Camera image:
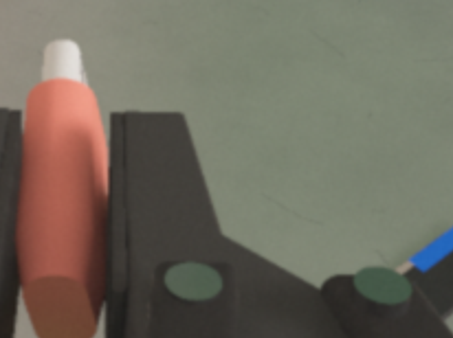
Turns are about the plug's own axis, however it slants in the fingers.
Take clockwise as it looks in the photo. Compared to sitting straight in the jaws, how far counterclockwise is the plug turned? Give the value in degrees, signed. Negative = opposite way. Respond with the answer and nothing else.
11.4
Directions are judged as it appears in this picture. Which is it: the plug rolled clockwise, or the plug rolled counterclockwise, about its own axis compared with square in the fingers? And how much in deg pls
Counterclockwise, 11.4 degrees
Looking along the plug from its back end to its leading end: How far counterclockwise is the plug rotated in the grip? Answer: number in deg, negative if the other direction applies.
11.4
